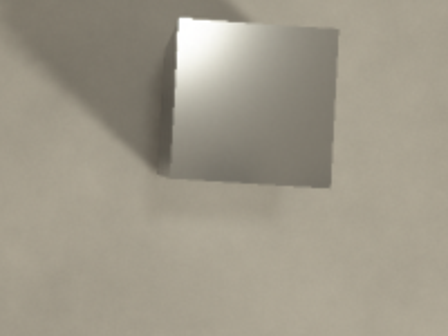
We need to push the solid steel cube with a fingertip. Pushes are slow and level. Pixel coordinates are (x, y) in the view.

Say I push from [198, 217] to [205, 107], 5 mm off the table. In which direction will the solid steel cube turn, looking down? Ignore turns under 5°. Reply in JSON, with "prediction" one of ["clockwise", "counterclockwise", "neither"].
{"prediction": "clockwise"}
